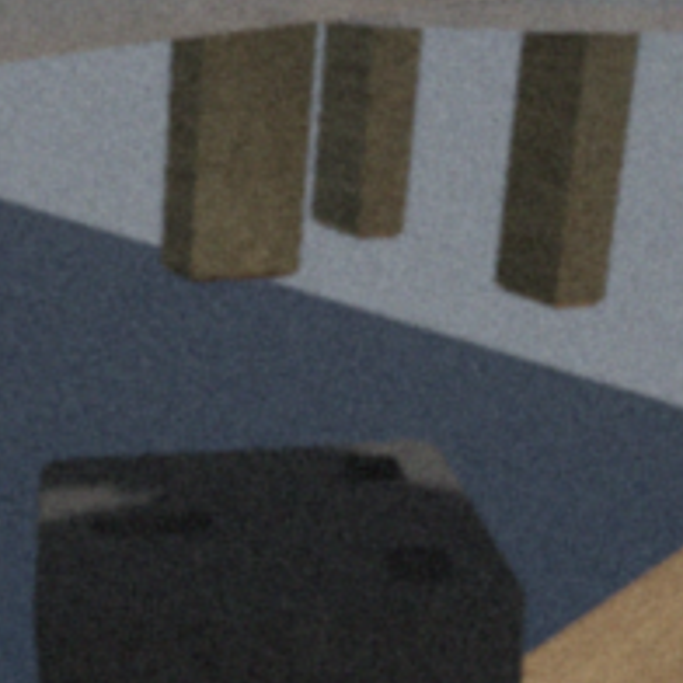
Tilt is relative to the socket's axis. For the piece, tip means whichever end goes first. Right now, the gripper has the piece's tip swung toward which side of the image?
Left

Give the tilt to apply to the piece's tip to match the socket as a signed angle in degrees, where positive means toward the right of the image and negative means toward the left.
+5°

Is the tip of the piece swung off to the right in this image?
No.

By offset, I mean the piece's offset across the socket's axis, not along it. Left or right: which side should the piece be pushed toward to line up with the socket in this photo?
left

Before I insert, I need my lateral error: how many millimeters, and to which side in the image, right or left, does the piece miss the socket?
5.0 mm, right

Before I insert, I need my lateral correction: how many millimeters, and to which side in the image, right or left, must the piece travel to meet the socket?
5.0 mm, left

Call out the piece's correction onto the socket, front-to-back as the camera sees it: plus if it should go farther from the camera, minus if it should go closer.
+2.6 mm
